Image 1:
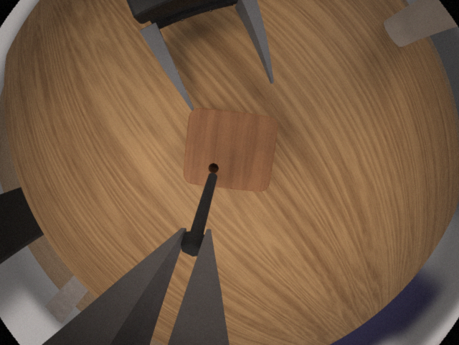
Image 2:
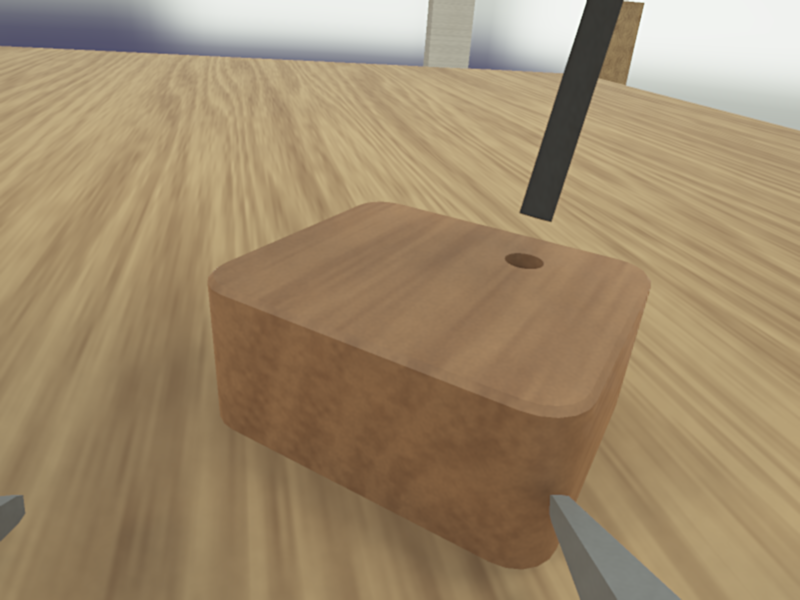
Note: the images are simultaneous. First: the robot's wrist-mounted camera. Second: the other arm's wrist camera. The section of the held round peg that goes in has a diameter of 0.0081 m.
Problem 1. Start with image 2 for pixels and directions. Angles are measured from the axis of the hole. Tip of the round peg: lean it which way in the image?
Right
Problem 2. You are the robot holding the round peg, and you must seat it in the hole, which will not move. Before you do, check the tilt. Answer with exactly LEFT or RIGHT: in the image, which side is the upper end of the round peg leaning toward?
RIGHT
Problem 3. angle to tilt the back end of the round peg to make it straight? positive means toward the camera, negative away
+20°
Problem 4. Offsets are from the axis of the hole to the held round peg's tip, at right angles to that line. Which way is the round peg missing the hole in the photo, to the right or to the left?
It's missing it to the right.
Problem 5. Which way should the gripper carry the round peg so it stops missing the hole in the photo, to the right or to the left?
It should carry it to the left.
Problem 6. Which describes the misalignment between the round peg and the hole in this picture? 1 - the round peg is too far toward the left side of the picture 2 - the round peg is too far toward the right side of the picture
2
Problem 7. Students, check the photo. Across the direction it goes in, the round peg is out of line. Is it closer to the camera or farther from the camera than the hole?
Farther
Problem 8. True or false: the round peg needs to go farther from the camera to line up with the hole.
False
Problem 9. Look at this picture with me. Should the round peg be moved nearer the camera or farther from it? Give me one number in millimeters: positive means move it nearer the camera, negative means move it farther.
+5.8 mm
